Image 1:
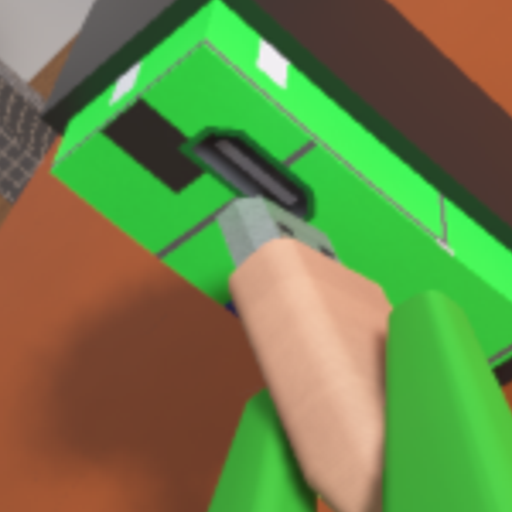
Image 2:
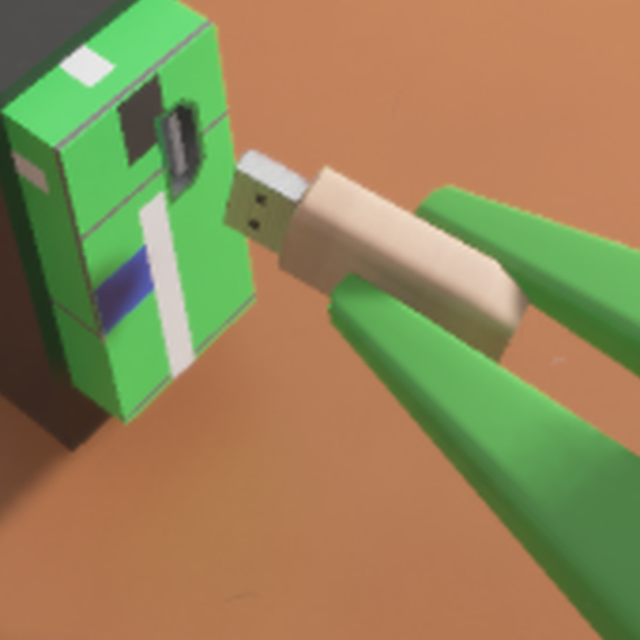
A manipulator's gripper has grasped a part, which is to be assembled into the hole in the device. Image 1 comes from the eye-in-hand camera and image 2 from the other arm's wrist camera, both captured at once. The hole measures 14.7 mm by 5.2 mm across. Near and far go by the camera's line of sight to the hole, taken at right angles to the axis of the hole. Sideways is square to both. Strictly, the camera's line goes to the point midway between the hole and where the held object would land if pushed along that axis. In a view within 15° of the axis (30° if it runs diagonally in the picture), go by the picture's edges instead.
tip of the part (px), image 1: [278, 228]
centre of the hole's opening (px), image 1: [256, 177]
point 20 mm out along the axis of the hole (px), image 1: [237, 304]
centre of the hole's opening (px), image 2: [182, 146]
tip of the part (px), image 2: [236, 181]
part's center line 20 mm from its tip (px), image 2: [376, 260]
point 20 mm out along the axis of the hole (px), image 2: [300, 226]
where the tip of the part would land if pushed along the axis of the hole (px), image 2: [193, 152]
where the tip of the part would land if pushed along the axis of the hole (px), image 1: [283, 184]

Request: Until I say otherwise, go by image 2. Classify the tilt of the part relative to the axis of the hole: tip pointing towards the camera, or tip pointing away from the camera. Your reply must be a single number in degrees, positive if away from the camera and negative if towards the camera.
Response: -20

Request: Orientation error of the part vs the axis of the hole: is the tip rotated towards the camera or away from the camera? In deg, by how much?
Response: 20° towards

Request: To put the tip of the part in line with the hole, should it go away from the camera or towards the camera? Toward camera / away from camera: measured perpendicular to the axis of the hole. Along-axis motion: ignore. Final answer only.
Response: towards

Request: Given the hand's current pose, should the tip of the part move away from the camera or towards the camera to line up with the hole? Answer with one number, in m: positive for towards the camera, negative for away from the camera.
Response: +0.0031

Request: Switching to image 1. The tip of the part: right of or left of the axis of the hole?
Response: right

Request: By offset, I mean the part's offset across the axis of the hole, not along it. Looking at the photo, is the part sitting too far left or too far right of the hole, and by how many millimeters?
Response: Too far right, 3.0 mm
